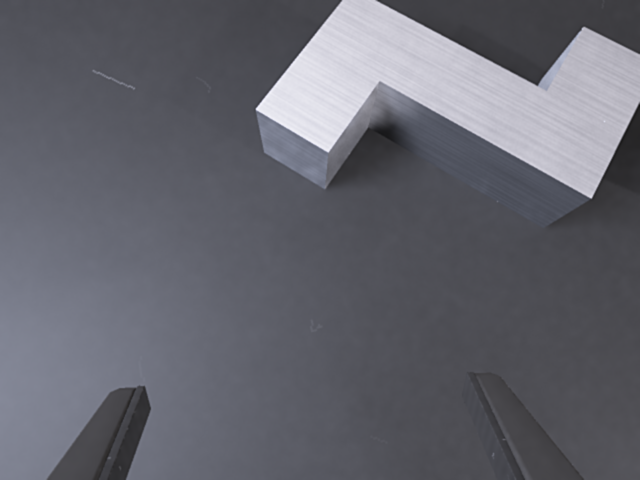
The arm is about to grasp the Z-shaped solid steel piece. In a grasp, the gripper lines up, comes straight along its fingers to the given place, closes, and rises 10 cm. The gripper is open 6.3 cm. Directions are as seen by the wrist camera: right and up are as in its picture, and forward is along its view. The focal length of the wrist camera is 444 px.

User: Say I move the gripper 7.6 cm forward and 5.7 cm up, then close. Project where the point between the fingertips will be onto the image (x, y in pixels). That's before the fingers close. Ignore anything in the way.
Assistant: [313, 166]

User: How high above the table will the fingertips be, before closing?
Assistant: 1.5 cm

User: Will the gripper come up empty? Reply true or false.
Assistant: true
